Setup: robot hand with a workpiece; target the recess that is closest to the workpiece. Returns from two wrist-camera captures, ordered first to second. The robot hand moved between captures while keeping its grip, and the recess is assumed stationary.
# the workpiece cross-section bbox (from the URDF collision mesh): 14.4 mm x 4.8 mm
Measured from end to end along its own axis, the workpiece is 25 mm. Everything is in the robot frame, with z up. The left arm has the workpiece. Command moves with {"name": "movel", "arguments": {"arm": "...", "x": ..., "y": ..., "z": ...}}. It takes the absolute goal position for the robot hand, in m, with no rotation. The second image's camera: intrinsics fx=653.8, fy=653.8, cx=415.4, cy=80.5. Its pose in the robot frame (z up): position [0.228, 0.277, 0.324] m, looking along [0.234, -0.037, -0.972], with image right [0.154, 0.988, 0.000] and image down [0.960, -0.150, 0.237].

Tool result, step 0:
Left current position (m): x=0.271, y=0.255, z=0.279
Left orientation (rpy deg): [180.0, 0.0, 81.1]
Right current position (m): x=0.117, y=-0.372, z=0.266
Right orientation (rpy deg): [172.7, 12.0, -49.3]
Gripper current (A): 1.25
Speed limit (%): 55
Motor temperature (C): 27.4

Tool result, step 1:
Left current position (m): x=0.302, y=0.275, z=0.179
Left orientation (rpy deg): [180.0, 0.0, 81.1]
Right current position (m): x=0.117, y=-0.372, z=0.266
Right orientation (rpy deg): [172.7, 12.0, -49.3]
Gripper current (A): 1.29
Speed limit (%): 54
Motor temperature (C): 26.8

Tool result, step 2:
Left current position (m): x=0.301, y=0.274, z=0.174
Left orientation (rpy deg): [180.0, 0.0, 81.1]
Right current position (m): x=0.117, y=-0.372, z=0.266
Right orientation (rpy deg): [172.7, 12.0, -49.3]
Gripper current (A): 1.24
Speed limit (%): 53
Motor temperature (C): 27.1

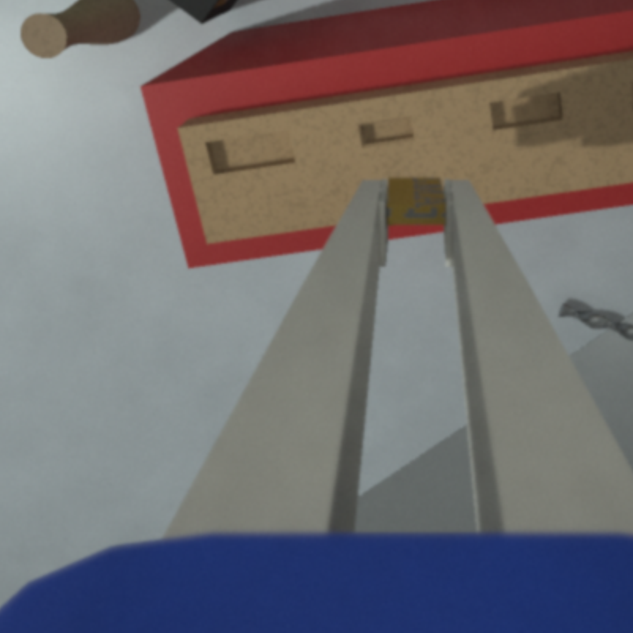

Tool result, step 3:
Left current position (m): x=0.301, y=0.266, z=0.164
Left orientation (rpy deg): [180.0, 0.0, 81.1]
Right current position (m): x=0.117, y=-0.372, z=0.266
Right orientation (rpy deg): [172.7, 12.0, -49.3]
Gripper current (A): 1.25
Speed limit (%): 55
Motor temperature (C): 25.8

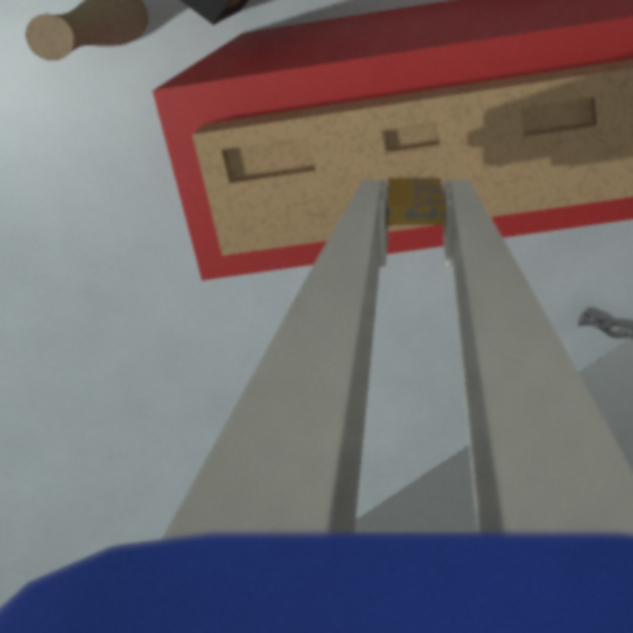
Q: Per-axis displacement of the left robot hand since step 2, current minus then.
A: x=0.000, y=-0.008, z=-0.010
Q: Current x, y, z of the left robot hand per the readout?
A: x=0.301, y=0.266, z=0.164
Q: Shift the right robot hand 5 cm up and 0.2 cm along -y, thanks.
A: {"name": "movel", "arguments": {"arm": "right", "x": 0.117, "y": -0.374, "z": 0.316}}
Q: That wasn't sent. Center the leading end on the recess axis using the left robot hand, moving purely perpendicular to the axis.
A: {"name": "movel", "arguments": {"arm": "left", "x": 0.295, "y": 0.266, "z": 0.164}}
